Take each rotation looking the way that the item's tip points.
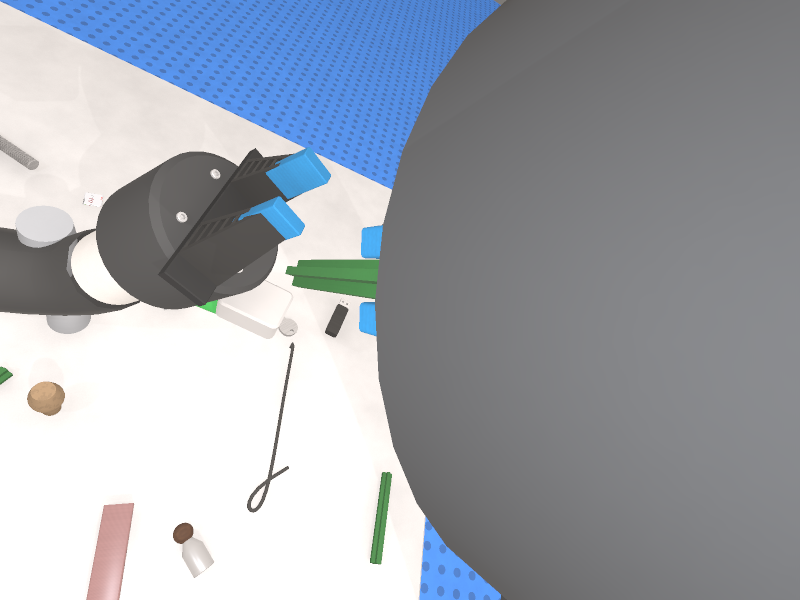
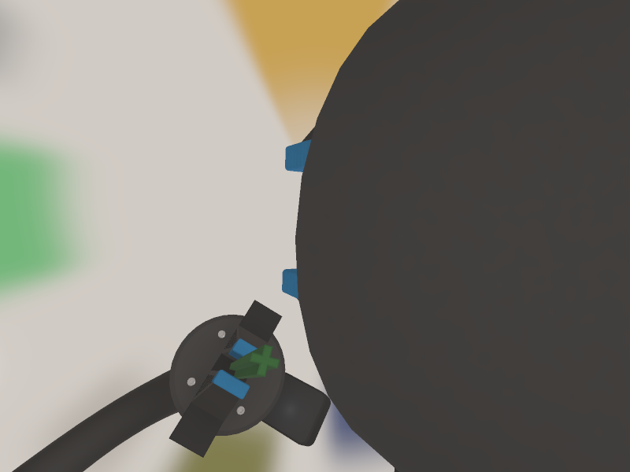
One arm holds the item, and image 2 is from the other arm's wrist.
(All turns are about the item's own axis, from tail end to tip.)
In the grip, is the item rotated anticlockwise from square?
no
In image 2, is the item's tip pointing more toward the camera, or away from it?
toward
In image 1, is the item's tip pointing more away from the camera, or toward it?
away
